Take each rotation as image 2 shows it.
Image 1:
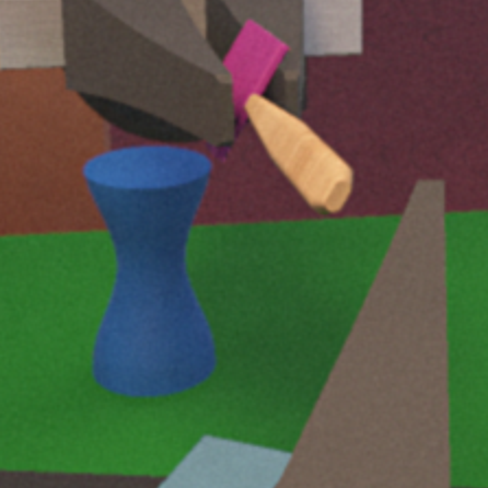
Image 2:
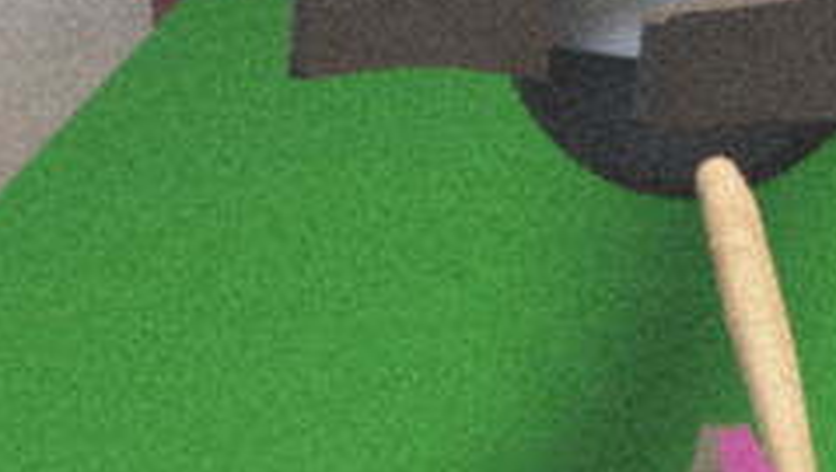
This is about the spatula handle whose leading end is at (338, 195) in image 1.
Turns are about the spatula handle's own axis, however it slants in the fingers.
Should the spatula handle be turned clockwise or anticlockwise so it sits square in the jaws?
Clockwise
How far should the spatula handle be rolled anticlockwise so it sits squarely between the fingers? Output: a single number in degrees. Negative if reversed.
-31
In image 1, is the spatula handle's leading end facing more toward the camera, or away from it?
Toward
